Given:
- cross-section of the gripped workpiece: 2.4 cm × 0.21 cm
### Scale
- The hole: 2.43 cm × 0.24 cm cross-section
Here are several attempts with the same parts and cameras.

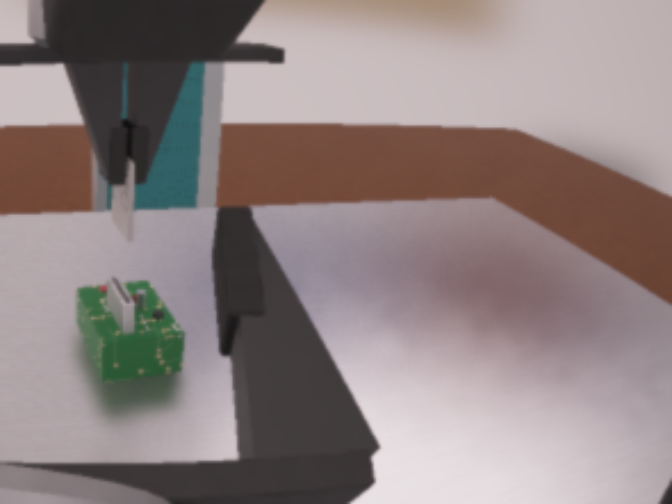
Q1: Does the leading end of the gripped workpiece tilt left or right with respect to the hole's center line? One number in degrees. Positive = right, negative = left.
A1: 0.0

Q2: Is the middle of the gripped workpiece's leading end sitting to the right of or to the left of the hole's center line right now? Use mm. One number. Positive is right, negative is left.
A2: 0
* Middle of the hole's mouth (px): (120, 289)
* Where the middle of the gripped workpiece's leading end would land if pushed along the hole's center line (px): (120, 289)

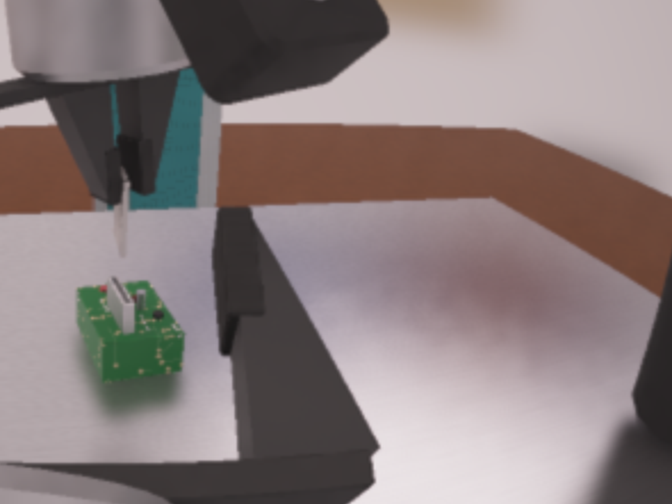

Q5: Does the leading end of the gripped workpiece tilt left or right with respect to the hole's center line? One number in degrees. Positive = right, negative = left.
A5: -1.3

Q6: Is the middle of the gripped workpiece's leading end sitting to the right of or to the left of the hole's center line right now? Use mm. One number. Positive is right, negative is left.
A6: -1
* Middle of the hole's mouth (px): (120, 289)
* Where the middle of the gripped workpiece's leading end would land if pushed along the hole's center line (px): (118, 286)

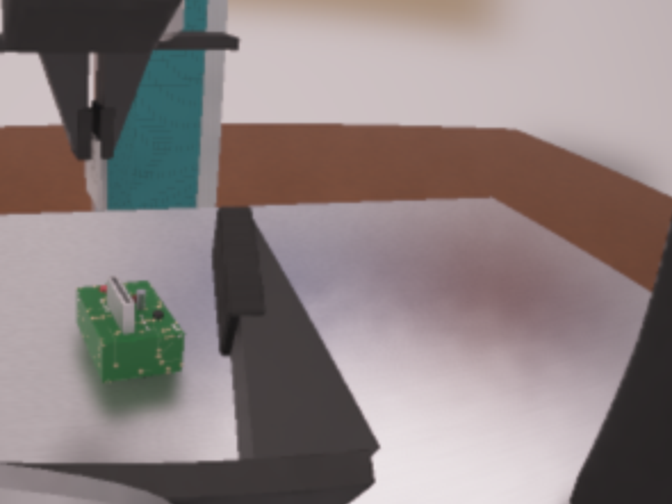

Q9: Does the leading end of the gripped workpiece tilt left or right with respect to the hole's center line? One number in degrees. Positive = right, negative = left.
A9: 3.4

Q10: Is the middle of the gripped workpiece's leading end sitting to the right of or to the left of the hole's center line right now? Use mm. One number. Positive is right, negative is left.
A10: -12
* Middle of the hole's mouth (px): (120, 289)
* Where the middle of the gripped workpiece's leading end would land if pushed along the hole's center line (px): (94, 256)

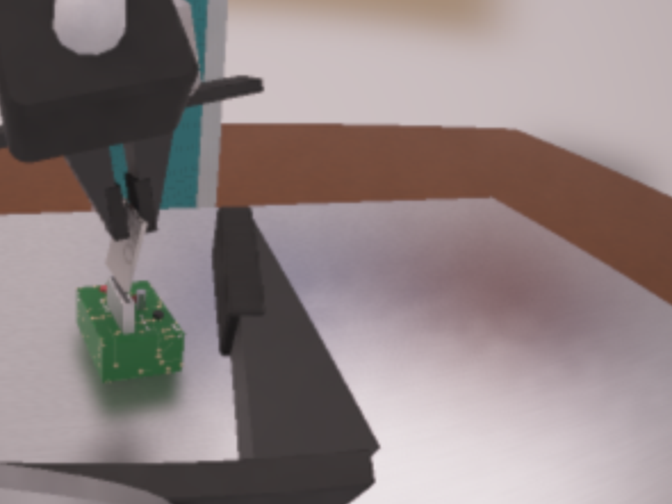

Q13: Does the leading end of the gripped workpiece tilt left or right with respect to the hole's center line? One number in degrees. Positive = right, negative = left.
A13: -11.4

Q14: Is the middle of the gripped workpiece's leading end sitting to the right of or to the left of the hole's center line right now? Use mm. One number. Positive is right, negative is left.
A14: -2
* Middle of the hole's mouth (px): (120, 289)
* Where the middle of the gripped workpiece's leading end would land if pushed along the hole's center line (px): (116, 284)

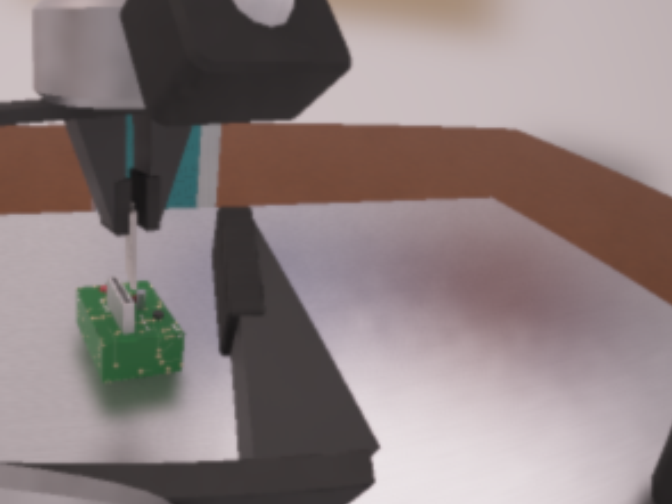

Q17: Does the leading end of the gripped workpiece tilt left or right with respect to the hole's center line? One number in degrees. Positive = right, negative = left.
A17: 1.7

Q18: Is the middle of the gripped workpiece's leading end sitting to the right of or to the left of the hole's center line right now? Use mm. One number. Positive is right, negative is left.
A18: 4
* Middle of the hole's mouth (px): (120, 289)
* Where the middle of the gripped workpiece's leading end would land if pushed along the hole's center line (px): (130, 292)

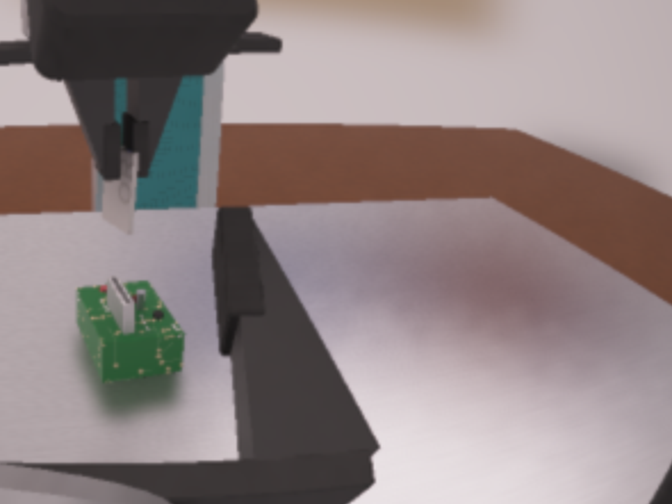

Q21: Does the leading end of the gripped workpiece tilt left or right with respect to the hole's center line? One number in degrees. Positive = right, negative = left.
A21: -2.6

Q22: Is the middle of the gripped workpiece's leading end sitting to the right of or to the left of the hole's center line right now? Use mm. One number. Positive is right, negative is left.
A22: -2
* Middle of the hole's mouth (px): (120, 289)
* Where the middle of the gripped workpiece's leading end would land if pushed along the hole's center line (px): (115, 290)

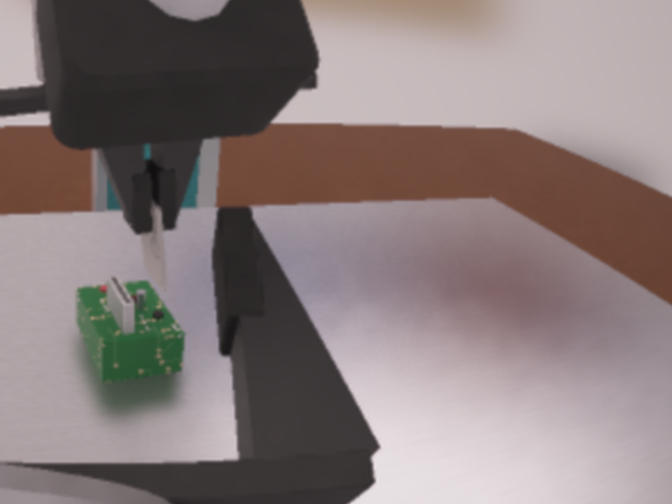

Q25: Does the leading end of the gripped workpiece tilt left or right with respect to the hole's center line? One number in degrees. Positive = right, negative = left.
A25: 7.4

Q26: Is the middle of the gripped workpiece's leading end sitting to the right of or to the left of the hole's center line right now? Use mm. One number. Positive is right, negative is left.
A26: 14
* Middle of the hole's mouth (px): (120, 289)
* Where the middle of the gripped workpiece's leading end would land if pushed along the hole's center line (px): (154, 318)

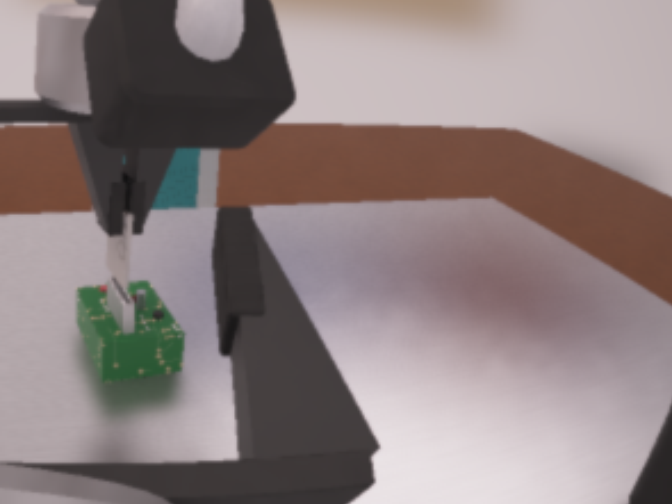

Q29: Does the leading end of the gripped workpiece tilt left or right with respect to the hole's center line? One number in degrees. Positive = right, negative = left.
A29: -2.1

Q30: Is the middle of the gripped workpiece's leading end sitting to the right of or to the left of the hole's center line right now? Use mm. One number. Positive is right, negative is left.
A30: -2
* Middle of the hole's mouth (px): (120, 289)
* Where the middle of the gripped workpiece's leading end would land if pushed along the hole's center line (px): (116, 282)
